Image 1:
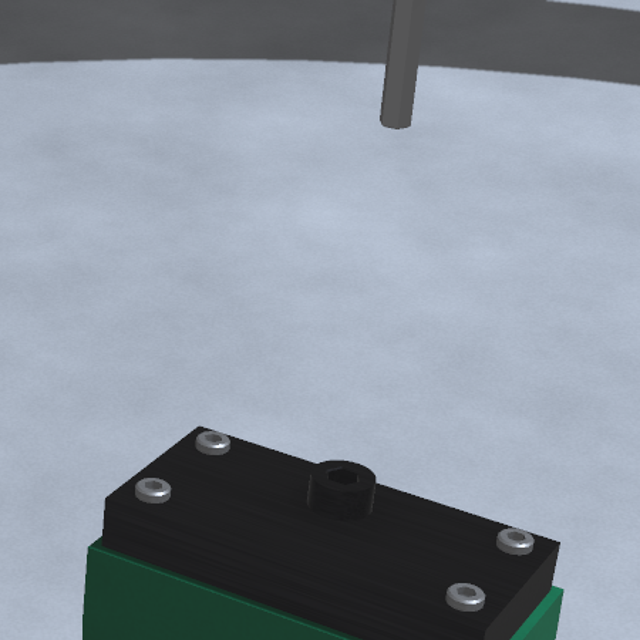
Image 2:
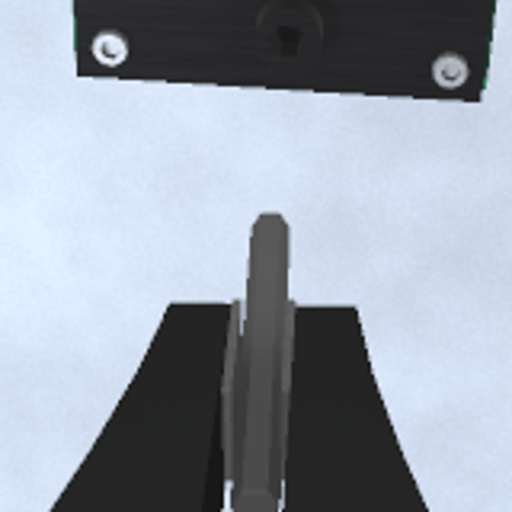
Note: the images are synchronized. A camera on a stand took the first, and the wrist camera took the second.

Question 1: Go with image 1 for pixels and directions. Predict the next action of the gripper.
Twist the grasped bit 2° clockwise, as seen from its rear end. Then push it straight in.
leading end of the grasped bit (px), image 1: [394, 124]
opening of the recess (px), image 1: [343, 475]
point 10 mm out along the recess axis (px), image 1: [351, 419]
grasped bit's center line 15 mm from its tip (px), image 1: [407, 21]
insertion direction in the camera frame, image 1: [-0.05, 0.86, 0.51]
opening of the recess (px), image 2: [288, 41]
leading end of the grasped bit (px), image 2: [270, 226]
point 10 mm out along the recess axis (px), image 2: [286, 68]
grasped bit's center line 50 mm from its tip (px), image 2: [257, 472]
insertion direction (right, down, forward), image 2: [-0.03, -0.59, 0.81]
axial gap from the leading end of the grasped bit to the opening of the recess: 57.5 mm
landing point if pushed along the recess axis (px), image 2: [286, 42]
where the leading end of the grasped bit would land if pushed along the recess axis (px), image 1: [345, 476]
